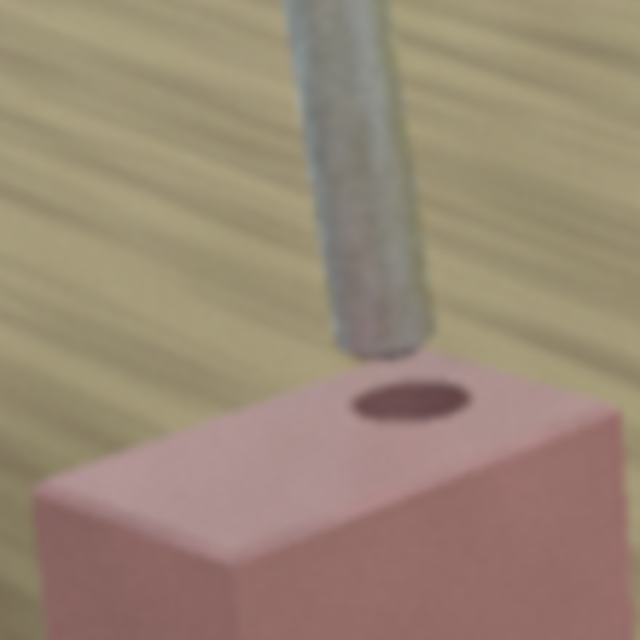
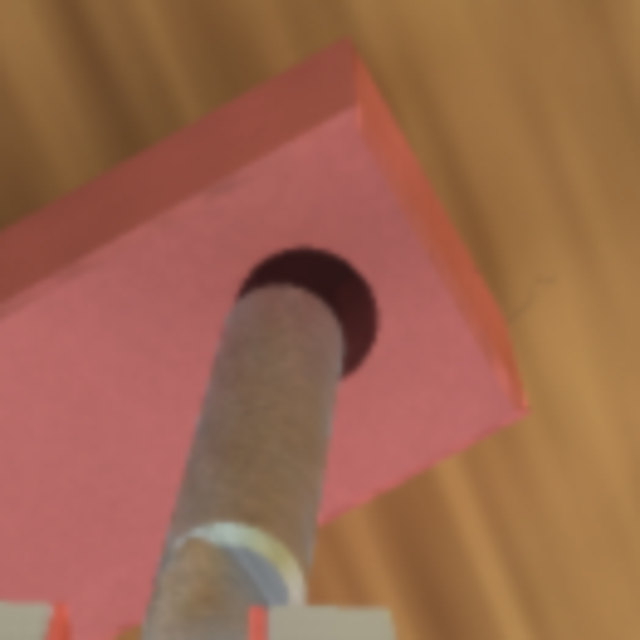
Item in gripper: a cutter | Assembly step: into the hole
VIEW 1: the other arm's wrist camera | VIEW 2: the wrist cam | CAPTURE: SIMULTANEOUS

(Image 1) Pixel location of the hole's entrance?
(411, 401)
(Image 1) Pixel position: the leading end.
(387, 344)
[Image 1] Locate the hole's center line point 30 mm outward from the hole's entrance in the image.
(383, 28)
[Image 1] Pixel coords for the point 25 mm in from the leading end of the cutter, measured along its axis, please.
(341, 39)
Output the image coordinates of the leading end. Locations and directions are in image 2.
(283, 340)
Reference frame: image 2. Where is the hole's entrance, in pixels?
(306, 318)
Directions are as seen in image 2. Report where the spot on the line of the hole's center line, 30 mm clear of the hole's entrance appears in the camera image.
(314, 471)
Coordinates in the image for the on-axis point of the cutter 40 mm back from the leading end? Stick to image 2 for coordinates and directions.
(228, 601)
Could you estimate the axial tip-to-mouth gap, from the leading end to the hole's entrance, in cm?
0.5 cm
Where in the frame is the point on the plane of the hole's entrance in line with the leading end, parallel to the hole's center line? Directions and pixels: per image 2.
(282, 318)
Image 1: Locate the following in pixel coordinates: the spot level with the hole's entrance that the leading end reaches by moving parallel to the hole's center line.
(392, 404)
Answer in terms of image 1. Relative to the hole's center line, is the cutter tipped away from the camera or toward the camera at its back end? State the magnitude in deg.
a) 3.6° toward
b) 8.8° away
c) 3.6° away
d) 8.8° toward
a
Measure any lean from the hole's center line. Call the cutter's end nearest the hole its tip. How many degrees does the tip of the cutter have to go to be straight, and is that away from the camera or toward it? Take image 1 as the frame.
3.6°, toward the camera
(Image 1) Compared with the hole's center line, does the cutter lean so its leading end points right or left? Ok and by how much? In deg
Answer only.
right, 3.9°
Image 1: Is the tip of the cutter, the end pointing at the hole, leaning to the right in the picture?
Yes
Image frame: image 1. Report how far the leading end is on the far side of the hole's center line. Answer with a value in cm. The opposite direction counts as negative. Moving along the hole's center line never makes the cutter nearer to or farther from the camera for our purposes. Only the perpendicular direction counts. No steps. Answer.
0.0
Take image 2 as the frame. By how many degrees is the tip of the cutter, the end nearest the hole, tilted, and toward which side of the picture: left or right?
4.6° to the right
